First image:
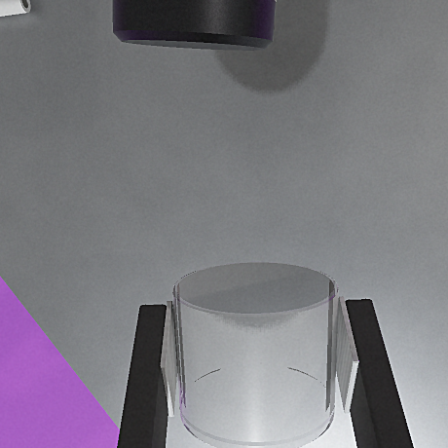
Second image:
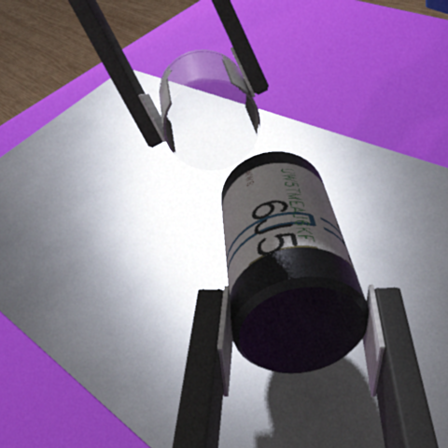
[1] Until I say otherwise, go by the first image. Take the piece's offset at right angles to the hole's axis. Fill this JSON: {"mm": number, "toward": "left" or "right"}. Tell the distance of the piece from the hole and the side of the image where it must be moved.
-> {"mm": 15.1, "toward": "right"}
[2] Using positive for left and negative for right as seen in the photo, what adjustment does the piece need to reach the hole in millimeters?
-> -15.1 mm
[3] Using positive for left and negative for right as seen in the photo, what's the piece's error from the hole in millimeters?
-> +15.1 mm
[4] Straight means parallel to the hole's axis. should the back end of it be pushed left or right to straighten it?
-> left
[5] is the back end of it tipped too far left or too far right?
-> right
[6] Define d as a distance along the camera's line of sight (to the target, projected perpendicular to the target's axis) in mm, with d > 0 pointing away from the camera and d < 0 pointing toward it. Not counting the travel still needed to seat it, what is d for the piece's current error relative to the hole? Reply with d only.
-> 5.7
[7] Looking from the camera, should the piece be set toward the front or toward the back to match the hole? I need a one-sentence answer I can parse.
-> It should be set toward the front.
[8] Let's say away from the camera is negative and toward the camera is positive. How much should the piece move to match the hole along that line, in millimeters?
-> +5.7 mm
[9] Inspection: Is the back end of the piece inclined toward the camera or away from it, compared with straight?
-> The back end is inclined 2° toward the camera.
